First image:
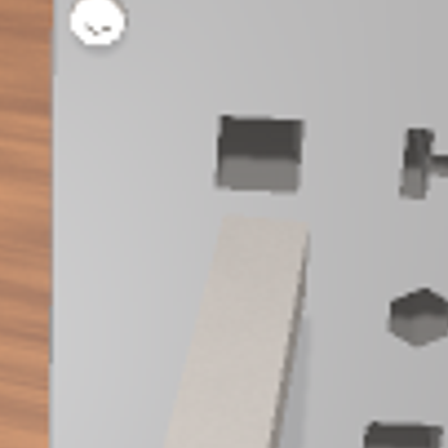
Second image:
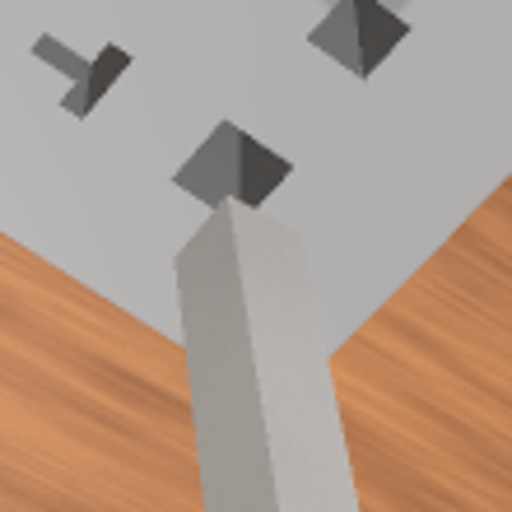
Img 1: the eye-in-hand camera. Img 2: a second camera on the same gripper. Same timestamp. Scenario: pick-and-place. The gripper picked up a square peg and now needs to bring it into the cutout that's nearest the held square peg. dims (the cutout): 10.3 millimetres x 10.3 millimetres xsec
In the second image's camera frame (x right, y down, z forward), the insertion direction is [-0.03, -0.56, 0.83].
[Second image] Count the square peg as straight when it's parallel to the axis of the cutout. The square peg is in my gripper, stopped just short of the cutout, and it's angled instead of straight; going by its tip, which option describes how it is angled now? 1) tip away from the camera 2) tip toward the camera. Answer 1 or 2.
2
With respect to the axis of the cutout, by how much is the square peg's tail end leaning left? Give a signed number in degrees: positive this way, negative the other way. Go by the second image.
-6
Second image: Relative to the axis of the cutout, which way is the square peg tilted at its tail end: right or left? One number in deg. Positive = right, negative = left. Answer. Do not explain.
+6
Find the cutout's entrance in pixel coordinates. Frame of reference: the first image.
(259, 155)
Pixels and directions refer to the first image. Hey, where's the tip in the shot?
(265, 254)
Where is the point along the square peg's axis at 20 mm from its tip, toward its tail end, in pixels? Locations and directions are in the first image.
(243, 355)
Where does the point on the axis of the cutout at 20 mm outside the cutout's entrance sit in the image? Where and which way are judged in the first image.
(259, 241)
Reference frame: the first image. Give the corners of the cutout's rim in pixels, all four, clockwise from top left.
(219, 115), (304, 120), (297, 193), (215, 188)
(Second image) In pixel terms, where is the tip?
(237, 246)
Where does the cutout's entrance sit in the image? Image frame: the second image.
(232, 173)
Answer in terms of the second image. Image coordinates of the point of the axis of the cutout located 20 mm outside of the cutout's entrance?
(231, 266)
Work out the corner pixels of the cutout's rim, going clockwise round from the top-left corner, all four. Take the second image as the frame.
(224, 118), (295, 167), (240, 227), (169, 180)
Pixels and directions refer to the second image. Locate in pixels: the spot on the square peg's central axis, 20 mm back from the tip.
(257, 365)
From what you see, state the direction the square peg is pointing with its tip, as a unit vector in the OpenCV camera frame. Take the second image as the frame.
[-0.13, -0.61, 0.78]
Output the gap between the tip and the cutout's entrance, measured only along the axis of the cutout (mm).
19.4
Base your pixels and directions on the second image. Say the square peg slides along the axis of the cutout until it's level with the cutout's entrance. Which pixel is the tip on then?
(238, 157)
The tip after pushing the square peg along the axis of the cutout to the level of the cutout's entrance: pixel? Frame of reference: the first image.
(264, 169)
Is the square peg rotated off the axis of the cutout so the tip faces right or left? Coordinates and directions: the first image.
right
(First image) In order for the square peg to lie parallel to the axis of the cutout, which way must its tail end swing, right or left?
right
